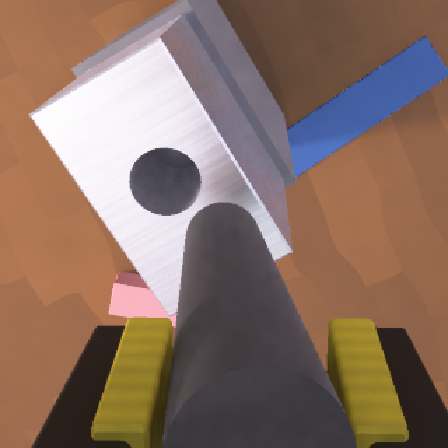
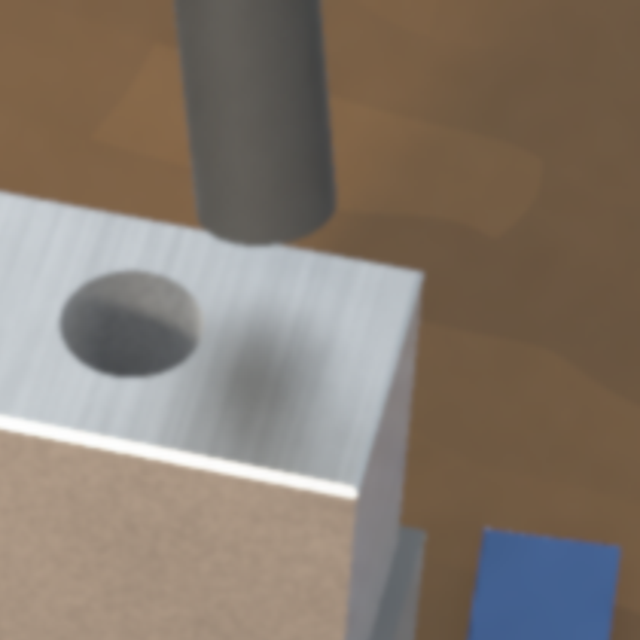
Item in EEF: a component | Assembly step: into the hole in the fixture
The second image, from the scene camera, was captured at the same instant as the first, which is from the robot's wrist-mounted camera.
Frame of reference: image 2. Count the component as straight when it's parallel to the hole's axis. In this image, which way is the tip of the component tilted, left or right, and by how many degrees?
Right, 7 degrees
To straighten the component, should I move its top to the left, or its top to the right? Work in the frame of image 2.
Top to the right
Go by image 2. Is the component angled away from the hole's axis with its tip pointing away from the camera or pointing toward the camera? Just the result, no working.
Toward
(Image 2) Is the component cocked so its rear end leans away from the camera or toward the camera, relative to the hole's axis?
Away
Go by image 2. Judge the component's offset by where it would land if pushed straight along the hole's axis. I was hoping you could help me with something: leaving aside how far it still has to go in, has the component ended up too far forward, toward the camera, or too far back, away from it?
back
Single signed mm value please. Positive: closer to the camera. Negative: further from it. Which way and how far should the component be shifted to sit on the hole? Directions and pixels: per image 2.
6.2
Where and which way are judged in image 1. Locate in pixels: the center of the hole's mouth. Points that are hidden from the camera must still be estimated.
(165, 182)
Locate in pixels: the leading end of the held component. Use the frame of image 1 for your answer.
(222, 239)
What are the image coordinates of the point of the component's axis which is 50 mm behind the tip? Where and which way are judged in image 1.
(232, 298)
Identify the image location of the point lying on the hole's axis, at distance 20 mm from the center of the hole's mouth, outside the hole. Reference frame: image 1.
(154, 210)
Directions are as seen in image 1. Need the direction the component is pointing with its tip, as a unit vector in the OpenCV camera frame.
[-0.08, -0.01, 1.00]
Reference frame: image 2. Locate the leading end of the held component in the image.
(266, 206)
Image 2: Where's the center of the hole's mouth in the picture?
(131, 323)
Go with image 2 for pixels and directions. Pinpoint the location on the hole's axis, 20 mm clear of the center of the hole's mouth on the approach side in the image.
(133, 223)
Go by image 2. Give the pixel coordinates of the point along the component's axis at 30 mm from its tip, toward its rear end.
(248, 14)
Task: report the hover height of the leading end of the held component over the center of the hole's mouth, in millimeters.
17.5 mm
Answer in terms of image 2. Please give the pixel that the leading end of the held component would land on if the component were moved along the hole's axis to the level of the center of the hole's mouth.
(262, 294)
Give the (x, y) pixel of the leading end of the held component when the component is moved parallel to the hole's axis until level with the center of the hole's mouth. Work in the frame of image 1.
(225, 212)
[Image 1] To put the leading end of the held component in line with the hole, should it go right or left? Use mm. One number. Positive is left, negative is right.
18.4
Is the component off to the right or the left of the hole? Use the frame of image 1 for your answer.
It's off to the right.
